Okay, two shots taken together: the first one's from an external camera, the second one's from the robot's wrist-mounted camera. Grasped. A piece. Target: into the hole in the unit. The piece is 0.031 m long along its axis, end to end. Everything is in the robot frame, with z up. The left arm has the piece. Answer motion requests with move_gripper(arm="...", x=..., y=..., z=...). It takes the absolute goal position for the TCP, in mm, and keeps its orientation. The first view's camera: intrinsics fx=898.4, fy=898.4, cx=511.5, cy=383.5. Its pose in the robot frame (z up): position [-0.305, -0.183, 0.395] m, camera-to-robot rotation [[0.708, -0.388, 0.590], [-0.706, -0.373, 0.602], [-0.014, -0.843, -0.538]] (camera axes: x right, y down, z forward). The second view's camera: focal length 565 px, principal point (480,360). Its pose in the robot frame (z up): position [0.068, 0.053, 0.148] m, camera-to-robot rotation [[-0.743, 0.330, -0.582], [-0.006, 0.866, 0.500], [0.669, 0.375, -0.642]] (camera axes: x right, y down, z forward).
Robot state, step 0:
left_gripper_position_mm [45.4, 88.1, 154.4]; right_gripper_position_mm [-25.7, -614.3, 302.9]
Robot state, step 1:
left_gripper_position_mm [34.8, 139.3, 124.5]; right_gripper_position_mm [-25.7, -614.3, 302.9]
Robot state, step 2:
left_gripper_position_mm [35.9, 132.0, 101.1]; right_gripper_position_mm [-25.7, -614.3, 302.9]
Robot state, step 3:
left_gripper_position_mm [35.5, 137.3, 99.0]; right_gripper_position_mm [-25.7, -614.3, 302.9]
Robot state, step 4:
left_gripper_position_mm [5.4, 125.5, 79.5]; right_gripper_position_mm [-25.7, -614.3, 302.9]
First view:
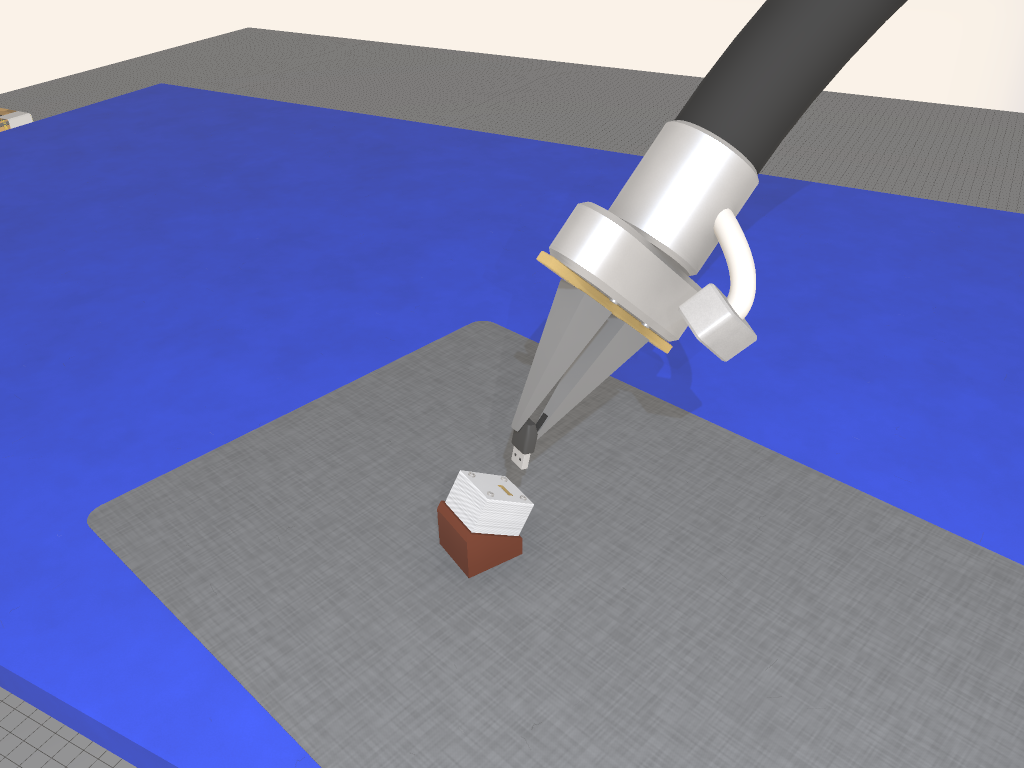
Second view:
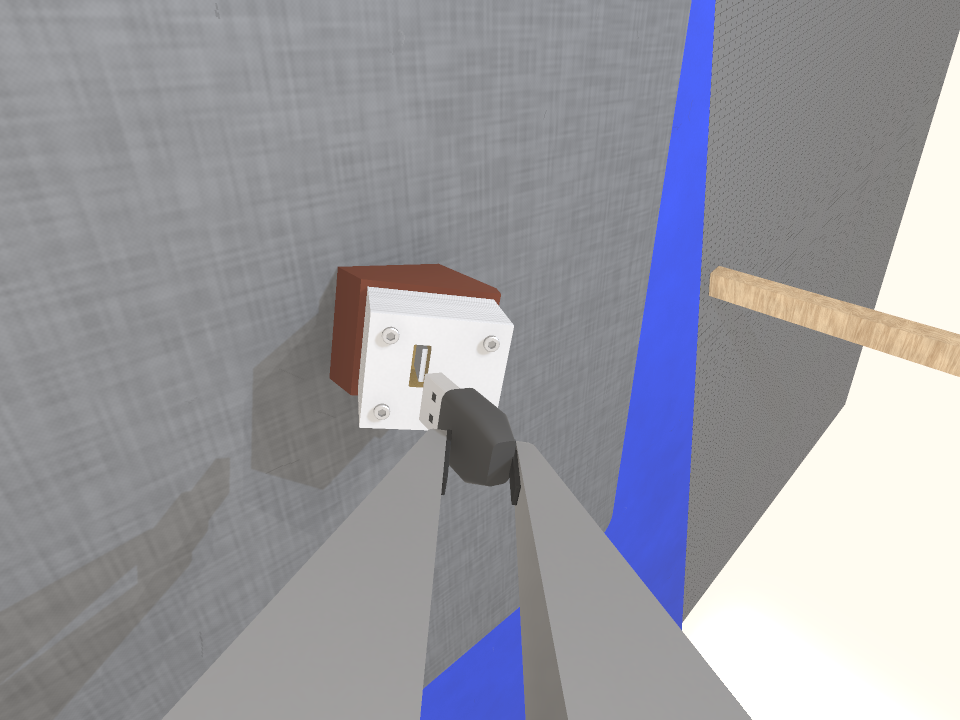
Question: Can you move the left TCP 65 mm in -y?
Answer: move_gripper(arm="left", x=5.4, y=60.5, z=79.5)

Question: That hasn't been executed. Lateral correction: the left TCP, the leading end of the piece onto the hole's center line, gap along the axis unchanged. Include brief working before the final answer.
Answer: Now at [5.4, 125.5, 79.5]
Move by [0.2, 0.9, 0.0]
x: 5.4 + 0.2 = 5.6
y: 125.5 + 0.9 = 126.4
z: 79.5 + 0.0 = 79.5
Answer: move_gripper(arm="left", x=5.6, y=126.4, z=79.5)
